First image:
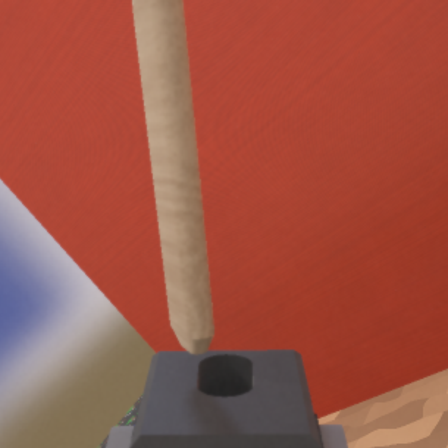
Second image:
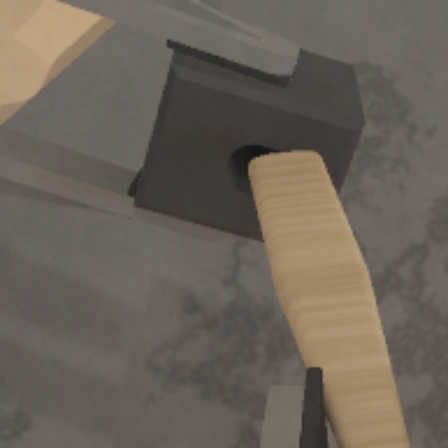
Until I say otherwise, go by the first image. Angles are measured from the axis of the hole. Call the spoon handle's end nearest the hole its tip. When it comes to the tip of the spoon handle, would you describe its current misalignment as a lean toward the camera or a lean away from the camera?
Toward

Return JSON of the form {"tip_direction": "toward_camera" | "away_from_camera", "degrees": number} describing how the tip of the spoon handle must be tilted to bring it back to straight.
{"tip_direction": "away_from_camera", "degrees": 5}

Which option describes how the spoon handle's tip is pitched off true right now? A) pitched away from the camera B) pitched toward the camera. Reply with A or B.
B

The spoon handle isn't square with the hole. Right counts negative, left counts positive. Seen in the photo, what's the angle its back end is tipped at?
4°

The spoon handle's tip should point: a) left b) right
a

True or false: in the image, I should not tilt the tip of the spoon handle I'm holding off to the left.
False

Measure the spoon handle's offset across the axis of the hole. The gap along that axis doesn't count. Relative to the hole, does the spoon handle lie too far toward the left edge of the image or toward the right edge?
It lies too far toward the left edge.

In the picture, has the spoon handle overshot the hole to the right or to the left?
It has overshot to the left.
